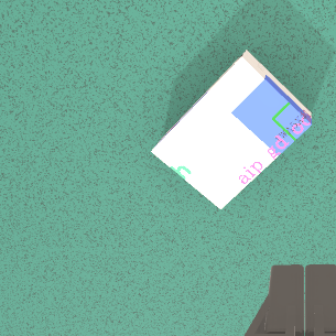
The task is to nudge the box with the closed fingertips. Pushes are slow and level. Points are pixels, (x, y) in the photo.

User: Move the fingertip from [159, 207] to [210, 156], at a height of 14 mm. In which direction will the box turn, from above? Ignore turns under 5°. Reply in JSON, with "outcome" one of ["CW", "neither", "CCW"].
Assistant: {"outcome": "neither"}
